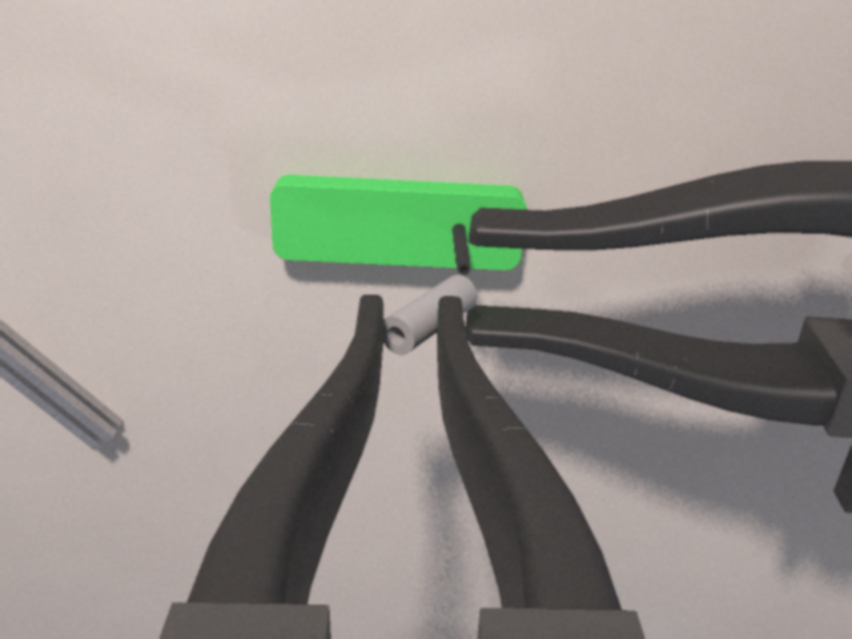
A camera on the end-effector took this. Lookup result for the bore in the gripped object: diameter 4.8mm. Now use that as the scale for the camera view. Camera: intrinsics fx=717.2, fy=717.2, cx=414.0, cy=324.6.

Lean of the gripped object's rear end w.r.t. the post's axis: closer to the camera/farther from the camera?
Closer
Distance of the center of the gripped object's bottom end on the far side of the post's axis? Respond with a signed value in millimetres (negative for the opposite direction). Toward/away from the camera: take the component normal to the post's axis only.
0
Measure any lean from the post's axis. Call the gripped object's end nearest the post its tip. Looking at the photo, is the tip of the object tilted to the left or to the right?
To the right.
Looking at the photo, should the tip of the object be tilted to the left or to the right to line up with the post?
To the left.
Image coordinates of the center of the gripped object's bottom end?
[461, 292]
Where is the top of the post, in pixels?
[463, 269]
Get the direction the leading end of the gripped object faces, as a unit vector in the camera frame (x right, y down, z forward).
[0.56, -0.38, 0.74]
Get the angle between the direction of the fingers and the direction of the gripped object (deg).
34°
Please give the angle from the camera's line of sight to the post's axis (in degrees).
25°
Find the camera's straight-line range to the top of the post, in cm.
19.0 cm
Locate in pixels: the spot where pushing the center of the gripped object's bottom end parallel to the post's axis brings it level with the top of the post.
[458, 269]
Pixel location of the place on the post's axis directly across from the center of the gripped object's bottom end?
[466, 292]
